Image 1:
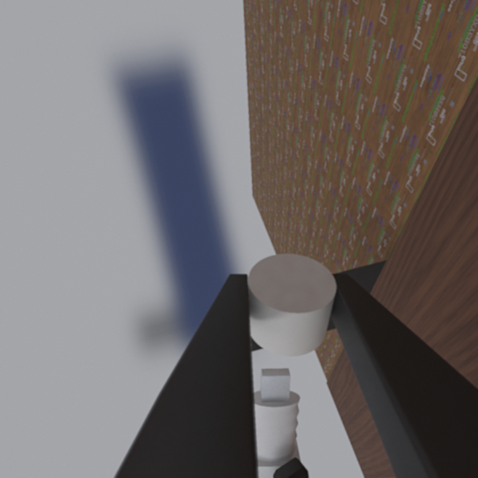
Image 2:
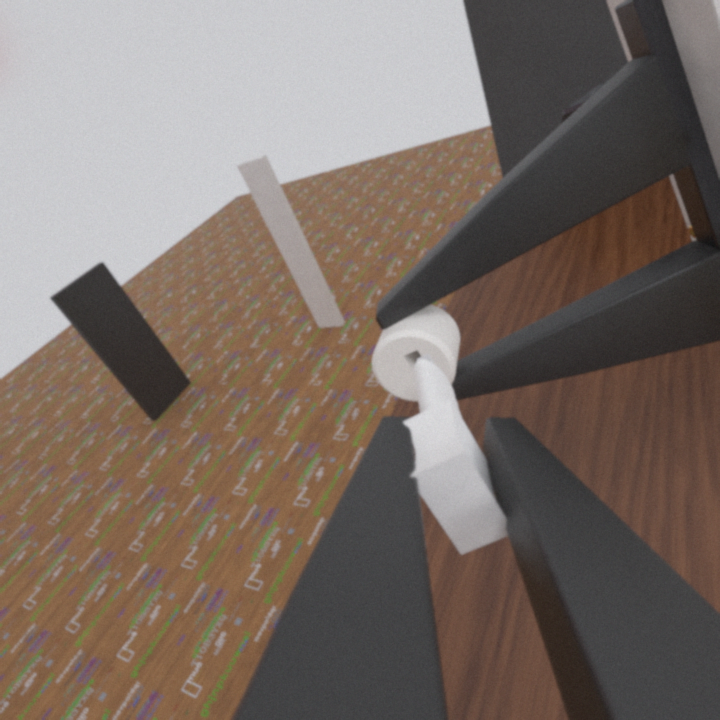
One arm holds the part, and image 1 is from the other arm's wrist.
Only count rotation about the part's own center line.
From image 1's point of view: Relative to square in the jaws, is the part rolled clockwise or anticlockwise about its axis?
clockwise

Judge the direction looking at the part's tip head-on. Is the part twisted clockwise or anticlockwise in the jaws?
clockwise

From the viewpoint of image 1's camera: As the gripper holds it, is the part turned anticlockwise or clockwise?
clockwise

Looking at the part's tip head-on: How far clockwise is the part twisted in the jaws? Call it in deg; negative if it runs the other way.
31
